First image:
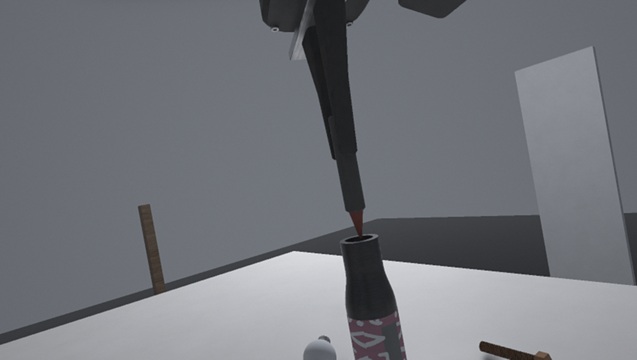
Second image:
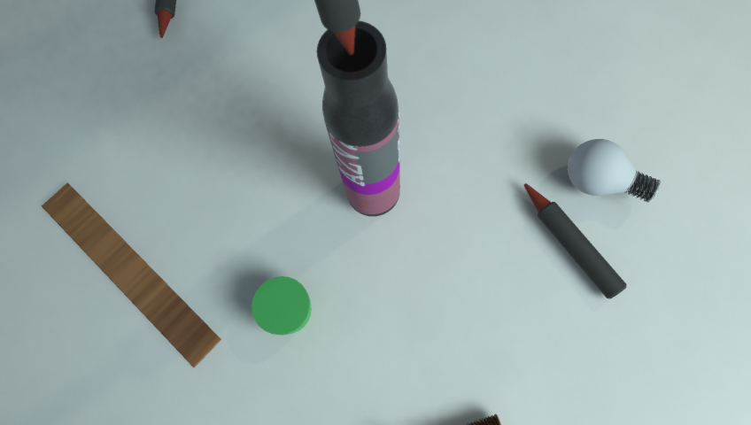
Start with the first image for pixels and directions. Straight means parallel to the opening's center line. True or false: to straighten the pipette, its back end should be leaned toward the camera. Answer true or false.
false

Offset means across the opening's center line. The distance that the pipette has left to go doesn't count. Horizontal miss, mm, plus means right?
1.1 mm

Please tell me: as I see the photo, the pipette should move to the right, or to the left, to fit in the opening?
To the left
